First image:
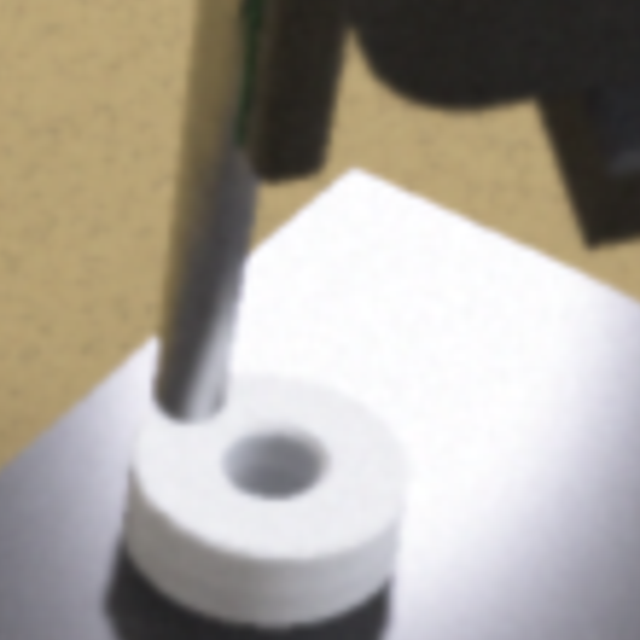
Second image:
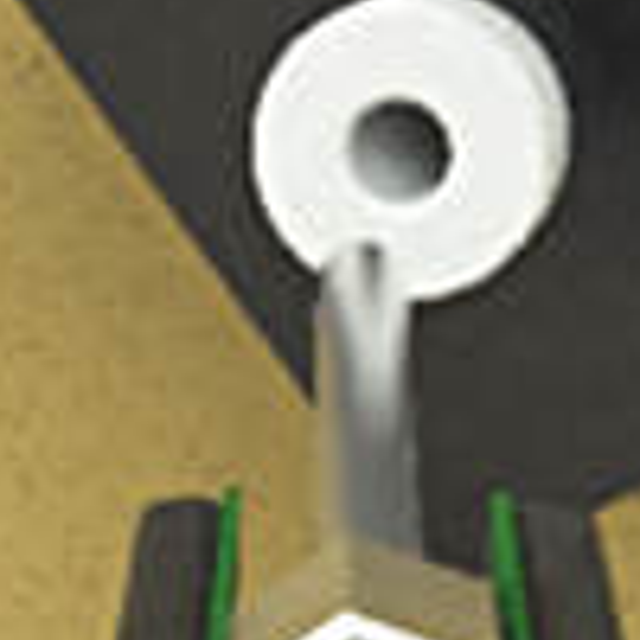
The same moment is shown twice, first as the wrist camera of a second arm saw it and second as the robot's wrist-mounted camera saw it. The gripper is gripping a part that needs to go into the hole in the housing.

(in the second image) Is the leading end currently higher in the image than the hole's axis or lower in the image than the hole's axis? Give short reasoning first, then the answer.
Leading end at [361, 278], hole at [397, 155]
Gap along the axis ≈ 7.7 mm
Pushed straight in, it lands at [389, 251]
Its miss has a component of 96.5 px down in the image
Scale that way ≈ 13.86 px/mm
Offset = 96.5 / 13.86 = 7.0 mm
Final answer: lower

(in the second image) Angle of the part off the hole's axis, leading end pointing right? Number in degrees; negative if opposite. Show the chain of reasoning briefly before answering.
Leading end at [361, 278]
30 mm back along its center line: [364, 461]
If it were straight, that would be at [222, 407]
The difference has a component of 138.3 px right
At about 17.05 px/mm, that's 138.3 / 17.05 = 8.1 mm
Its rear end leans asin(8.1 / 30) = 16° that way, so its leading end points left
Final answer: -16

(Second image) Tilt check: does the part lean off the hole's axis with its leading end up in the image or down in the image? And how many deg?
up, 5°
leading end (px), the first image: [190, 392]
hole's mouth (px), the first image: [271, 459]
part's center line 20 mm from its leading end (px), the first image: [210, 237]
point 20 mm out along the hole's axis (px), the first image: [300, 252]
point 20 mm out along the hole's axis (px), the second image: [317, 218]
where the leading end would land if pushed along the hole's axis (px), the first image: [180, 469]

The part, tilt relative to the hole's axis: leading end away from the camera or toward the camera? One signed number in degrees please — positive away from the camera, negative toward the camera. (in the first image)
16

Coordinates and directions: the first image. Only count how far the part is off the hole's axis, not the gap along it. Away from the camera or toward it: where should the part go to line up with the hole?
Away from it

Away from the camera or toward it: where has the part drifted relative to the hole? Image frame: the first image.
Toward it
